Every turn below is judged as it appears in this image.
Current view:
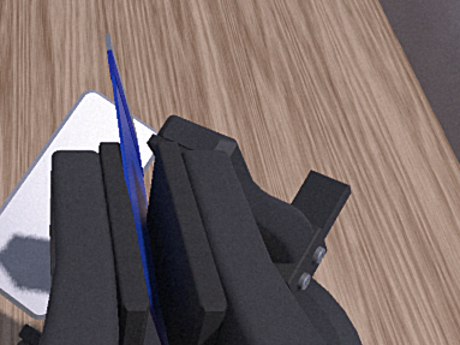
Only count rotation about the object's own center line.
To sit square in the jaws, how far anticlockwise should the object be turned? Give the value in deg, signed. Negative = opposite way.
-17
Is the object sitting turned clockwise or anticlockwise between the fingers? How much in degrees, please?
anticlockwise, 17 deg
